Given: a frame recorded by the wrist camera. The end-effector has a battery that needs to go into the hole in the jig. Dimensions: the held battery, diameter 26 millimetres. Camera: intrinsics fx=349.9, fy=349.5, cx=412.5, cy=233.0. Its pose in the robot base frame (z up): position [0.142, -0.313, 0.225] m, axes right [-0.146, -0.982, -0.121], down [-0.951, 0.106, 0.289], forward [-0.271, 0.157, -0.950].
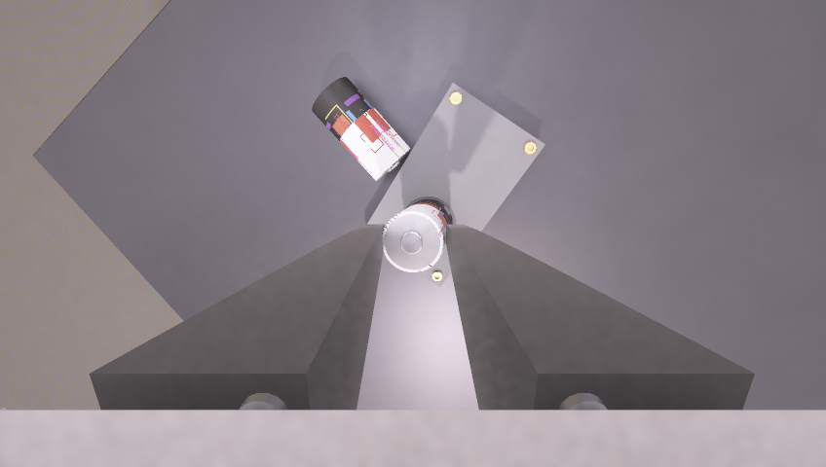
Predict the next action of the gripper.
Swing the battery's back end 4° right and 5° to the far side, pivoting on its tip. Shift the battery 0.8 mm right and 0.8 mm to the far side. Then slide it straight in.
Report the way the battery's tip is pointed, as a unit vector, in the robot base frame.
[-0.11, -0.02, -0.99]
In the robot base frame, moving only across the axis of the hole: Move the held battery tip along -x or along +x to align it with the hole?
-x
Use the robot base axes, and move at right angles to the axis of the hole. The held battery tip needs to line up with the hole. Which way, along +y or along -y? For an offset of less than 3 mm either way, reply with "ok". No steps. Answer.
ok
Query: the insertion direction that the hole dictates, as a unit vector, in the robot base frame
[0.00, 0.00, -1.00]
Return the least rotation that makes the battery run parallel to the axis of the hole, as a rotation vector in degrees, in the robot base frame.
[1, -7, 0]
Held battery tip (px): (426, 223)
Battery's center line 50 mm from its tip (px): (411, 242)
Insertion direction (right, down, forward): [0.12, -0.29, 0.95]
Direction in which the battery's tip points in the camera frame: [0.16, -0.18, 0.97]
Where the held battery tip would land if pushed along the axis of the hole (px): (427, 221)
